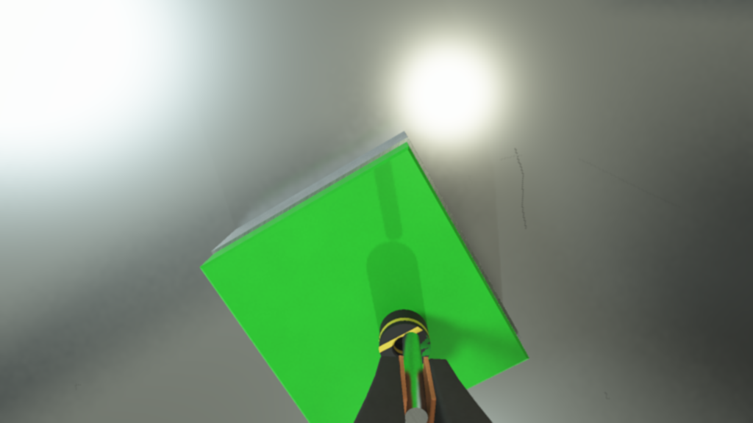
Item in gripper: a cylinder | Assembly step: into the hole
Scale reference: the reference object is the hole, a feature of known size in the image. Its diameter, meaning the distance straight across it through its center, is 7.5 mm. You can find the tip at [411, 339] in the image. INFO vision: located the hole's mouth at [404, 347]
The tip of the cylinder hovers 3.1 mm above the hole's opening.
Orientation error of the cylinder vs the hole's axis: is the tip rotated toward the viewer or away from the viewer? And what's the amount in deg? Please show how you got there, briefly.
If it were straight, the cylinder would be seen about 28° from end-on
It's seen about 28° from end-on
Its rear end leans 28 - 28 = 0°
Answer: 0°

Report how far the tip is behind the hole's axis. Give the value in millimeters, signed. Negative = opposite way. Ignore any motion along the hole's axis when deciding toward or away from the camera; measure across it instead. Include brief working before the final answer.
Tip at [411, 339], hole at [404, 347]
Gap along the axis ≈ 3.1 mm
Pushed straight in, it lands at [410, 335]
Its miss has a component of 12.0 px toward the viewer
Scale that way ≈ 2.82 px/mm
Offset = 12.0 / 2.82 = 4.3 mm
Answer: -4.3

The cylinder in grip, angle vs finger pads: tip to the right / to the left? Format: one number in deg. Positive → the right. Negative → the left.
2
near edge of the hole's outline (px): [403, 337]
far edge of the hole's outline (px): [405, 358]
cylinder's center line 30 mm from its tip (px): [414, 397]
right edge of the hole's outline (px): [416, 346]
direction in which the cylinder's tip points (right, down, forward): [0.04, -0.23, 0.97]
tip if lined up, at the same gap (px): [405, 352]
